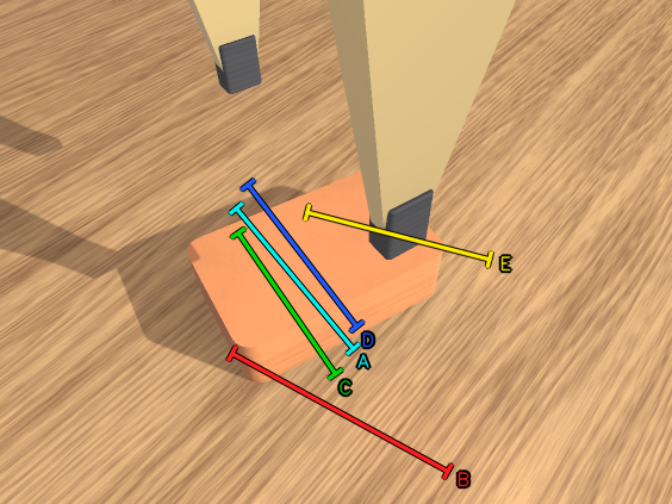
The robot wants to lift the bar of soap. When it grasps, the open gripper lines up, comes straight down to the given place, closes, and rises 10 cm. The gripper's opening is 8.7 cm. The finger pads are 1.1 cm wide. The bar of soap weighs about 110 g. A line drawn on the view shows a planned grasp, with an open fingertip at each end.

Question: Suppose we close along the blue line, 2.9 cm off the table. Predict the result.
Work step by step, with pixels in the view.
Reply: Open fingertips: (248, 184) and (356, 326)
Way in: clear.
Between the pads: nothing. They close 0.3 cm short of it.
Answer: The fingers miss it, and close on air.
